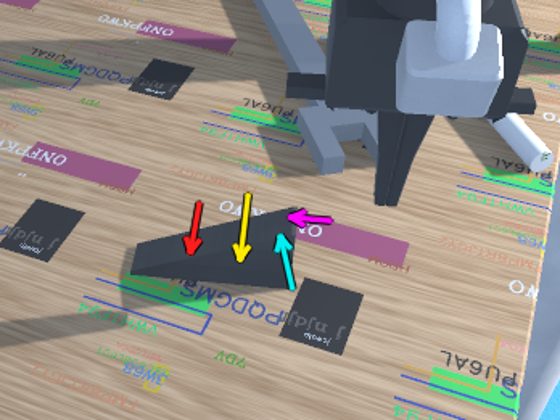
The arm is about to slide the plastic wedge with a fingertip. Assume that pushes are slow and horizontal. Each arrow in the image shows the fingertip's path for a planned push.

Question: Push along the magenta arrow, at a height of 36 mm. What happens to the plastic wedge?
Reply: It slides along with almost no turn.
